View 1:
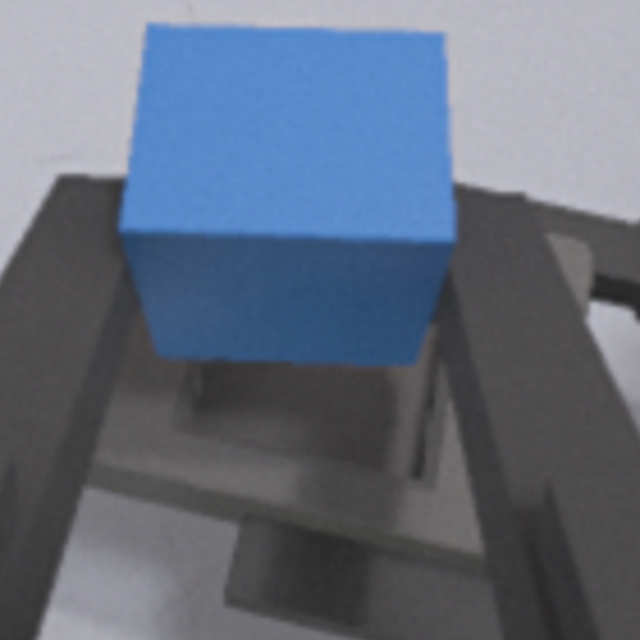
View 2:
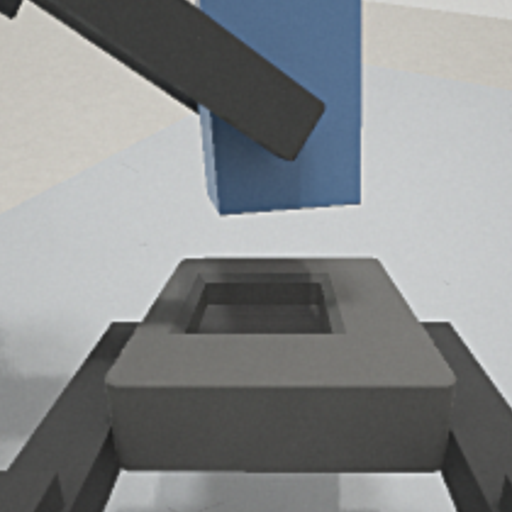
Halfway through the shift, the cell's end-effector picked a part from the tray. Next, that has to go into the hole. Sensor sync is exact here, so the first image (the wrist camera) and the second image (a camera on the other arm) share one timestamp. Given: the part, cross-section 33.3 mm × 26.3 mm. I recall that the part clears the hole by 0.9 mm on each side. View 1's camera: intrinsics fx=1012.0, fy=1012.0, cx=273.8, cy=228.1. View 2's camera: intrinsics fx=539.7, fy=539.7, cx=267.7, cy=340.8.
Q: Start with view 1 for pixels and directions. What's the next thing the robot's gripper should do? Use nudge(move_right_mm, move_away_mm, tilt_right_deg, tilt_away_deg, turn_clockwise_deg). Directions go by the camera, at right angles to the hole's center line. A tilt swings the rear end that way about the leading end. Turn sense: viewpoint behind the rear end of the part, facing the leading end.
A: nudge(6.2, -3.7, 2, 3, 11)
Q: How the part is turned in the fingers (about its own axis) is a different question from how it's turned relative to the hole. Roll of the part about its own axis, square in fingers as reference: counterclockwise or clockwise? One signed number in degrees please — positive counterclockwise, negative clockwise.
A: 0
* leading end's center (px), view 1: [289, 271]
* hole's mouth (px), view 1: [322, 359]
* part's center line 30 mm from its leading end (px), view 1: [291, 152]
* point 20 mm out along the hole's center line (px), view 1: [332, 300]
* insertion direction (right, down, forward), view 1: [-0.03, 0.51, 0.86]
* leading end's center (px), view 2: [274, 199]
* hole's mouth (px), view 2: [260, 298]
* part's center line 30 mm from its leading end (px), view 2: [266, 37]
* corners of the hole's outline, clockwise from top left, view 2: [205, 275], [320, 274], [334, 329], [181, 329]
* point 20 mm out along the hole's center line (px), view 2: [259, 202]
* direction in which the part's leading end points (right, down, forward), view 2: [0.06, 0.93, 0.37]
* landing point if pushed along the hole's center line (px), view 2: [275, 288]
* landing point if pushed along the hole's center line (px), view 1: [284, 332]
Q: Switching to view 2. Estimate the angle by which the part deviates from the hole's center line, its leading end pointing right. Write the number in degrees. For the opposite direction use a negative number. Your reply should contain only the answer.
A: 3
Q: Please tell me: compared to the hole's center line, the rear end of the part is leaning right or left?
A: left
